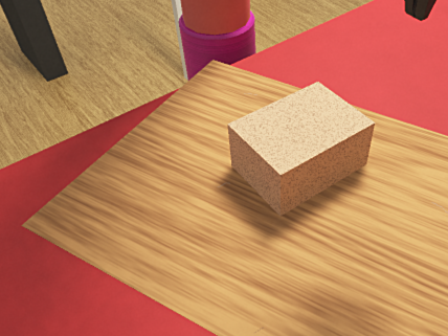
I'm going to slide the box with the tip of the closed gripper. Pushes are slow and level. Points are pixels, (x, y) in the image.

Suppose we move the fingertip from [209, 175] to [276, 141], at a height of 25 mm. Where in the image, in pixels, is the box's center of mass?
[300, 145]

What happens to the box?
It slides, and turns clockwise by about 5° (seen from above).
